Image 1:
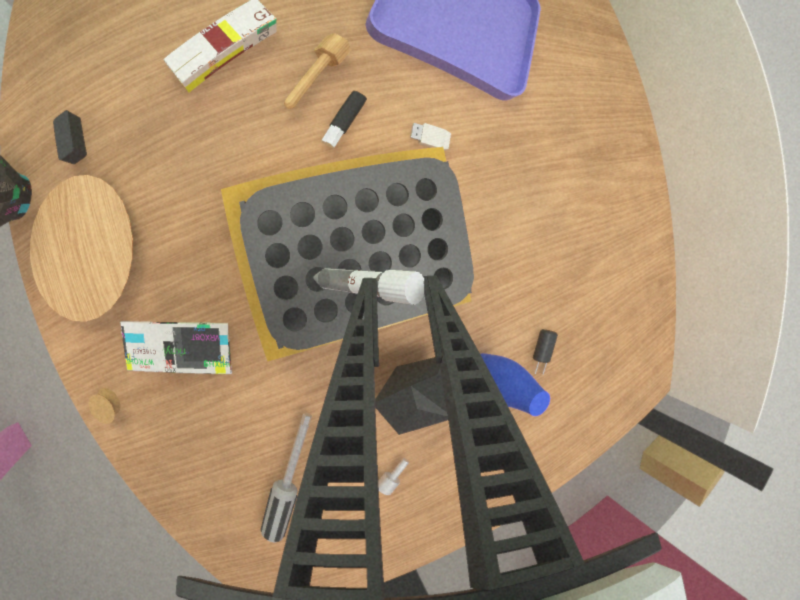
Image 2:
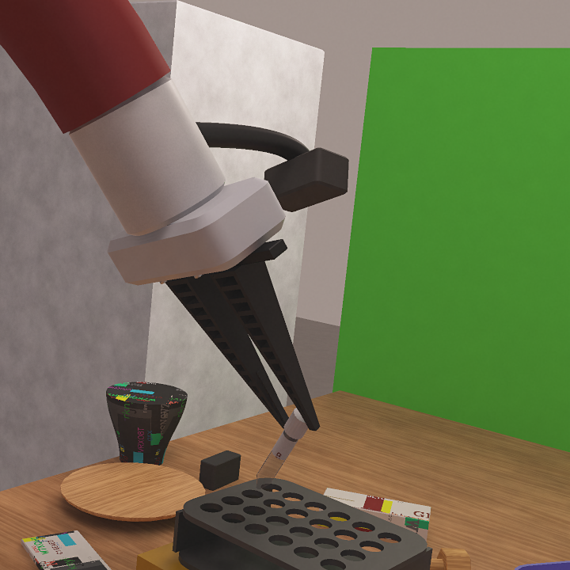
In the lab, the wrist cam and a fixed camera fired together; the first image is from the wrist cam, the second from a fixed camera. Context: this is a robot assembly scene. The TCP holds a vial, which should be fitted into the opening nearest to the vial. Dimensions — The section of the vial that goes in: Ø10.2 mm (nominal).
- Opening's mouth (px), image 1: [317, 279]
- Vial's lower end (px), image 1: [315, 277]
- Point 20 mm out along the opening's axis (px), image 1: [320, 284]
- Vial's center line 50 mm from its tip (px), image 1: [384, 284]
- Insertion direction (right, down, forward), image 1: [-0.31, -0.18, 0.93]
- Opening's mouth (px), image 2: [254, 510]
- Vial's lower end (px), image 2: [258, 487]
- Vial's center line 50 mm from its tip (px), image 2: [292, 433]
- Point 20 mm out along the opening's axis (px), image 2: [257, 479]
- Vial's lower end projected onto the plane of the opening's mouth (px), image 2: [256, 508]
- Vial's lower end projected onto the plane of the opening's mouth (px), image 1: [313, 274]
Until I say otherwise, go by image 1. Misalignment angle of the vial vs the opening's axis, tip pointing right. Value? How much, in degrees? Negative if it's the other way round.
-31.0
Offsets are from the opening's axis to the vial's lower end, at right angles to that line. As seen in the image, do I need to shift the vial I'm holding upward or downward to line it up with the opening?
downward
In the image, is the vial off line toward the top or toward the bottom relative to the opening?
Toward the top
